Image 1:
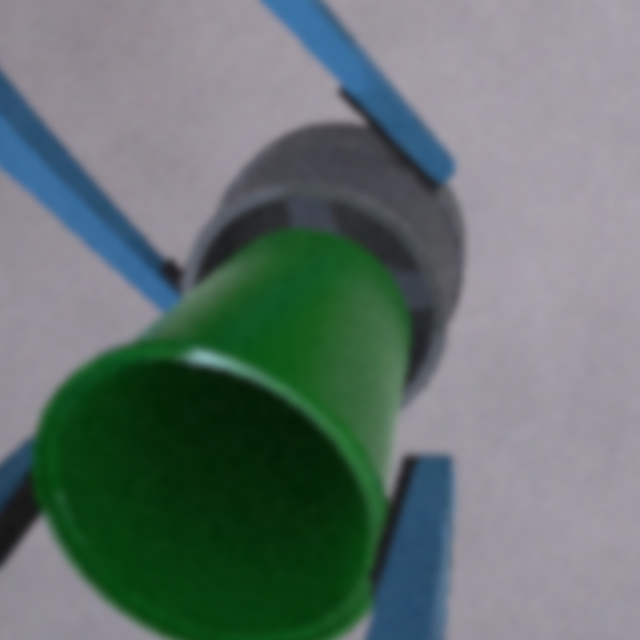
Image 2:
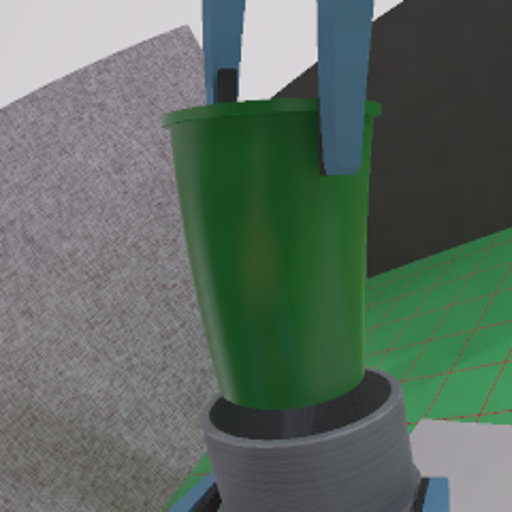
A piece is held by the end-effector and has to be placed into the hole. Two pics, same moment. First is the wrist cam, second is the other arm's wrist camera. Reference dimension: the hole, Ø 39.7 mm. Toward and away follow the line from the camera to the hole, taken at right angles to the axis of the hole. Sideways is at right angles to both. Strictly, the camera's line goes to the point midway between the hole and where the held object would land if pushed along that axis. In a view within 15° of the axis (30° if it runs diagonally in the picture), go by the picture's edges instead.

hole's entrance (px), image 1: [311, 314]
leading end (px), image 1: [312, 323]
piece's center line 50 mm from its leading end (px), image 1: [212, 500]
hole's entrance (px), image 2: [299, 398]
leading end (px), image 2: [291, 377]
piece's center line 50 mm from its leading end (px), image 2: [271, 129]
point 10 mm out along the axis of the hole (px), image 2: [291, 352]
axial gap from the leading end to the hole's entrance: 4.6 mm
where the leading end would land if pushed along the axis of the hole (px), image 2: [295, 397]
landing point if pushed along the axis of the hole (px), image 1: [317, 311]
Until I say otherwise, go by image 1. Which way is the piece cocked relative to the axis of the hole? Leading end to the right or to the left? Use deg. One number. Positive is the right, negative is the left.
3
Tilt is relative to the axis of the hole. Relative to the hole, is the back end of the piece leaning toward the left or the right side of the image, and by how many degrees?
Toward the left side, 3 degrees
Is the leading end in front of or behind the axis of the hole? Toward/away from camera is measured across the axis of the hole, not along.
in front
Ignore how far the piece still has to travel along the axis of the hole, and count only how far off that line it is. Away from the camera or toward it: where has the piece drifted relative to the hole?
Toward it
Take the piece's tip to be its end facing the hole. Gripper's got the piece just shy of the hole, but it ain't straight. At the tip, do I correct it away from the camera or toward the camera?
Away
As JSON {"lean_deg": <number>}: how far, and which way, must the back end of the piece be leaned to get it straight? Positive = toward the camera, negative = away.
{"lean_deg": 2}
